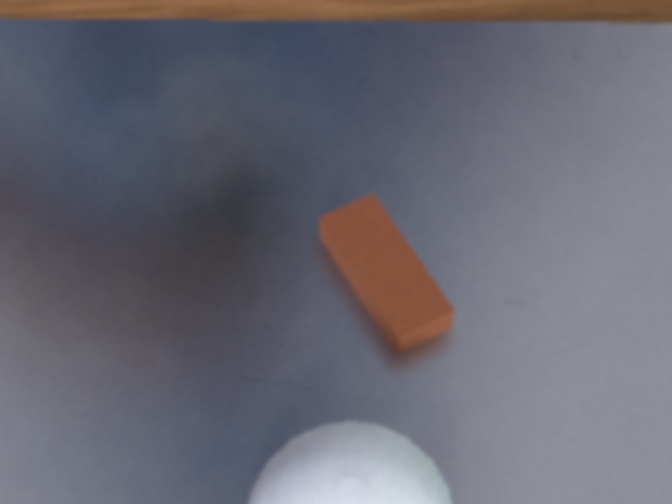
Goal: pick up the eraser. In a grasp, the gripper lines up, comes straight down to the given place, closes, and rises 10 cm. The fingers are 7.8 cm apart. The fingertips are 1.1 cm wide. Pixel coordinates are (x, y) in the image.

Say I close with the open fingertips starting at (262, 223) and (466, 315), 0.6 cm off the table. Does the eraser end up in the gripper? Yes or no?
Yes
